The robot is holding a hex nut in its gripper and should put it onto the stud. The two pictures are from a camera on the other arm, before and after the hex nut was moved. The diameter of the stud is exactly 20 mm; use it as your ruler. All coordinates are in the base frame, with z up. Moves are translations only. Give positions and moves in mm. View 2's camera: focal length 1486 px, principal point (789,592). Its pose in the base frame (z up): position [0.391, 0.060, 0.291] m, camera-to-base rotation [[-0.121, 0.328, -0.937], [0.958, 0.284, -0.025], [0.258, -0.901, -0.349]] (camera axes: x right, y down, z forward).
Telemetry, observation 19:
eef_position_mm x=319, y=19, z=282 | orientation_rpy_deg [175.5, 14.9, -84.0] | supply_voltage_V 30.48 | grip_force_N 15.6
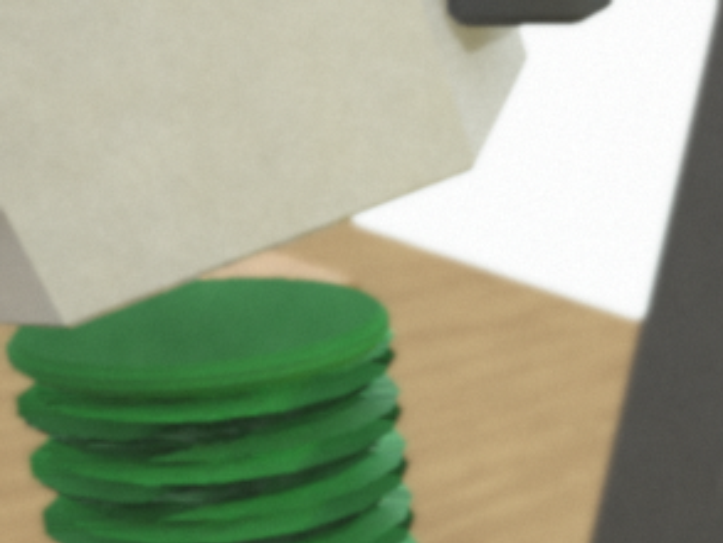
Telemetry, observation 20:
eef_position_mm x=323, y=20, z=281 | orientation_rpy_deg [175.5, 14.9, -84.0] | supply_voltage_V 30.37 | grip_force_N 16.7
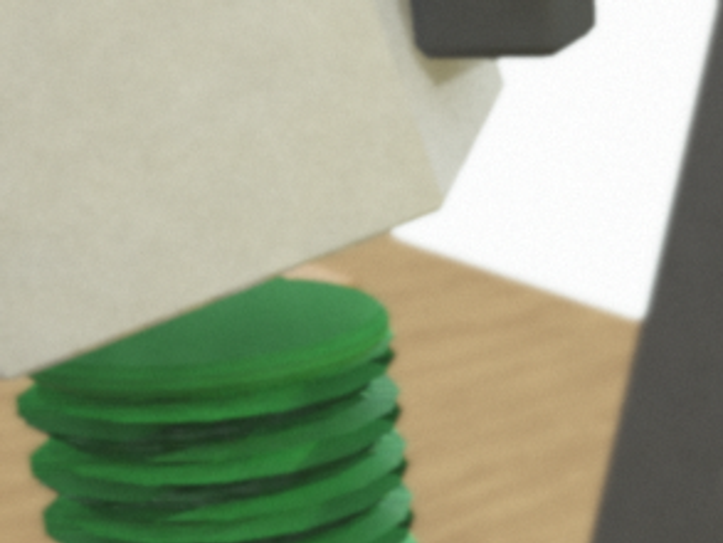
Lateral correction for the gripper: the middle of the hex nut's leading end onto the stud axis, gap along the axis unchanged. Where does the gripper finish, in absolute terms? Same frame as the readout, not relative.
x=319, y=19, z=281
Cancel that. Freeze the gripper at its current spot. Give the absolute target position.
x=323, y=20, z=281
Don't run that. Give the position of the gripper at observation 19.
x=319, y=19, z=282
